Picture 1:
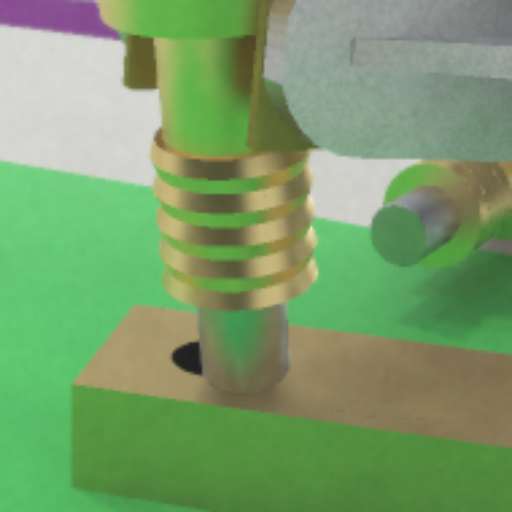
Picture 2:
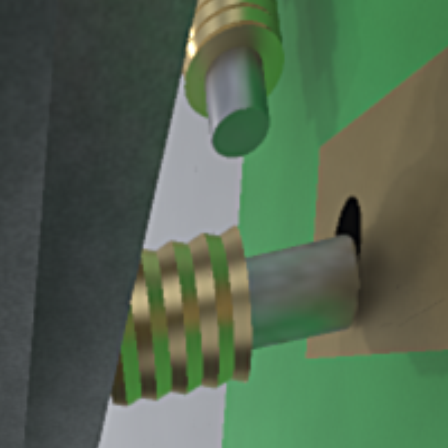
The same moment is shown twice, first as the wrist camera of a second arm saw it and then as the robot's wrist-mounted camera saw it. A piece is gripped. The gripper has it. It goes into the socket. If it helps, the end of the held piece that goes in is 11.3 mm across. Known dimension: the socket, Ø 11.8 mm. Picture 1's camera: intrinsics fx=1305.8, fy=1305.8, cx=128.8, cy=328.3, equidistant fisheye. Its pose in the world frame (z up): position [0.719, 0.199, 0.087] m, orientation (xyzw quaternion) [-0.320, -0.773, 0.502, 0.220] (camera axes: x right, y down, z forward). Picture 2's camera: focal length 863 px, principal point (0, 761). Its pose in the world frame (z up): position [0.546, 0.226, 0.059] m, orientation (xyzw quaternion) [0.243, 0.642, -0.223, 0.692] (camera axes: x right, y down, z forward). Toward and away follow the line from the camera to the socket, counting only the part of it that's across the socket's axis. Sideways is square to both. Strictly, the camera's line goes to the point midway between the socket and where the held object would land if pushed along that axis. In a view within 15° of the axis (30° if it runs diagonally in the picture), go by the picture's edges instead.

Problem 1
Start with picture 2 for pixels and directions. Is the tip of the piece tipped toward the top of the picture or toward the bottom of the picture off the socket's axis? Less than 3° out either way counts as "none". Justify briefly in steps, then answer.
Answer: Tip at (348, 282)
20 mm back along its center line: (195, 316)
If it were straight, that would be at (196, 294)
The difference has a component of 21.9 px toward the bottom of the picture
At about 8.32 px/mm, that's 21.9 / 8.32 = 2.6 mm
Its back end leans asin(2.6 / 20) = 7° that way, so its tip points toward the top of the picture
Answer: up

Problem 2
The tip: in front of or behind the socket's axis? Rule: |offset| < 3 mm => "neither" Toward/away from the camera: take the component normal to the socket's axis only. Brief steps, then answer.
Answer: Picture 2: tip at (348, 282), socket at (346, 247)
Picture 1: tip at (245, 370), socket at (215, 358)
Let g be the gap along the axis, d the offset away from picture 2's camera, and s the offset downward in picture 2
s ≈ 4.2 mm
In picture 2 it looks -0.7 mm out along the axis: 0.95 g + 0.3 d = -0.7
In picture 1 it looks 4.0 mm across the axis (right is positive): -0.96 d - 0.29 s = 4.0
Solving: g = 1.0 mm, d = -5.4 mm
Answer: in front

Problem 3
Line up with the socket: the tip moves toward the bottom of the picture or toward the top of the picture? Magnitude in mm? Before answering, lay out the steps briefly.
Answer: Tip at (348, 282), socket at (346, 247)
Gap along the axis ≈ 1.0 mm
Pushed straight in, it lands at (355, 281)
Its miss has a component of 35.8 px toward the bottom of the picture
Scale that way ≈ 8.62 px/mm
Offset = 35.8 / 8.62 = 4.2 mm
Answer: up, 4.2 mm

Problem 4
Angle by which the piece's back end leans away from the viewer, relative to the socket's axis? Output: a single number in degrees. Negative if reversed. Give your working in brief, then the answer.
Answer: Tip at (348, 282)
20 mm back along its center line: (195, 316)
If it were straight, that would be at (196, 294)
The difference has a component of 1.9 px away from the viewer
At about 1.28 px/mm, that's 1.9 / 1.28 = 1.5 mm
Its back end leans asin(1.5 / 20) = 4° that way, so its tip points toward the viewer
Answer: +4

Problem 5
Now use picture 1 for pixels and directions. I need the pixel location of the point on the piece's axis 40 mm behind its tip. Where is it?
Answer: (225, 72)

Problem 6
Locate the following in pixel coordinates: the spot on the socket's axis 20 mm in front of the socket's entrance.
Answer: (222, 214)

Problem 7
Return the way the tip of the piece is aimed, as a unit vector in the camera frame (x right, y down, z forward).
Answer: [0.10, 0.87, 0.48]

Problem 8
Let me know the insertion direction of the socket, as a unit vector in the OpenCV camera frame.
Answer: [-0.02, 0.92, 0.40]

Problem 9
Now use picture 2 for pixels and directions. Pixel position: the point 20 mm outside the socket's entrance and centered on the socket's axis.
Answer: (197, 259)

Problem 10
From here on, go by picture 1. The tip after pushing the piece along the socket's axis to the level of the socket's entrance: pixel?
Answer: (245, 377)

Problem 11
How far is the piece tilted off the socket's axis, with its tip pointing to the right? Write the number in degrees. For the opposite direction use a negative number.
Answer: +6
